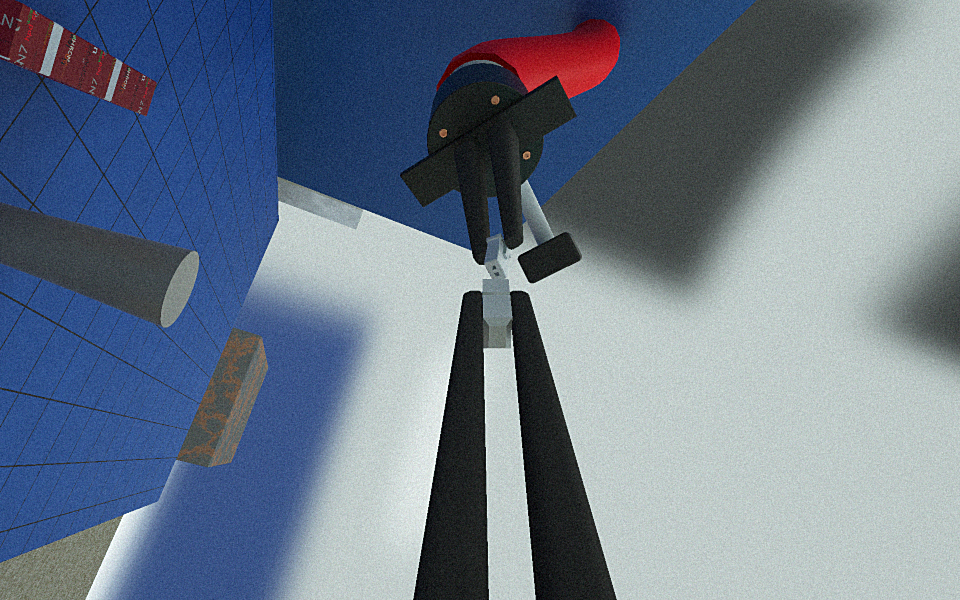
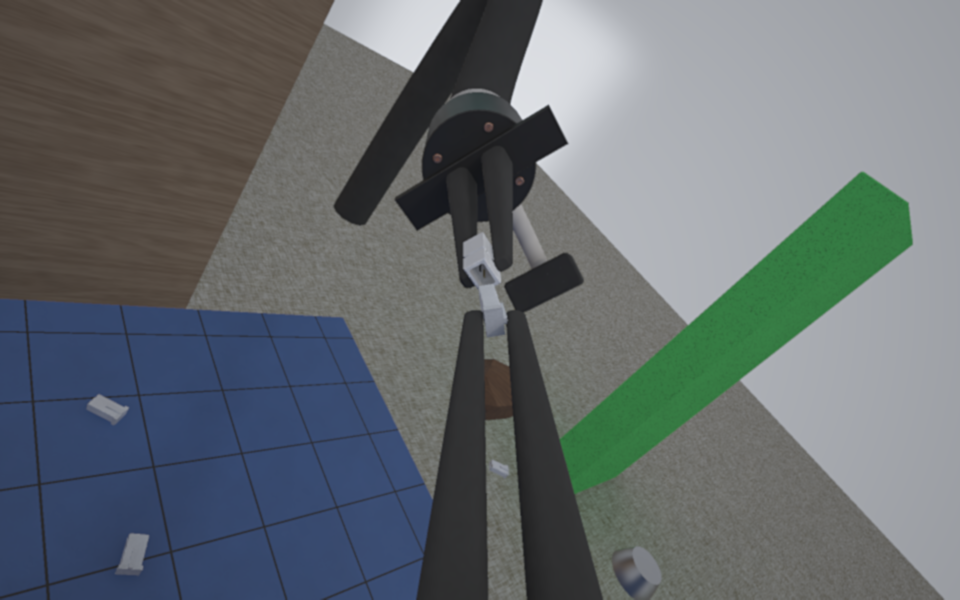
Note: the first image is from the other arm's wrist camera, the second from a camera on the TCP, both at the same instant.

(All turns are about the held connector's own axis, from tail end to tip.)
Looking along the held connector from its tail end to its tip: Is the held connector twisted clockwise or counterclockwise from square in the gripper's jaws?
Counterclockwise
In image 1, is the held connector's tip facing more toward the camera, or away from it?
Toward
